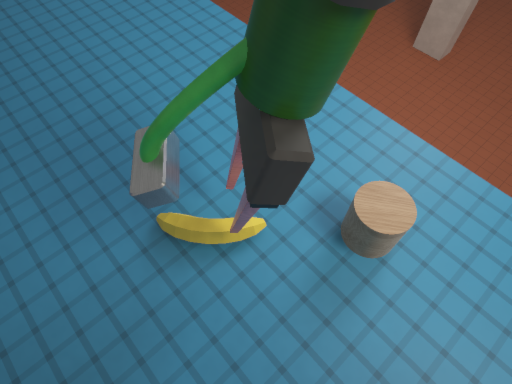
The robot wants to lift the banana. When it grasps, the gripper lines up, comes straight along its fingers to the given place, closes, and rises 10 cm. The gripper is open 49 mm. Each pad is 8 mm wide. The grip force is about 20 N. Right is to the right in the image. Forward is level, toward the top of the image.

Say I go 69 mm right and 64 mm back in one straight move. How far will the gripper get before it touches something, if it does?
All the way
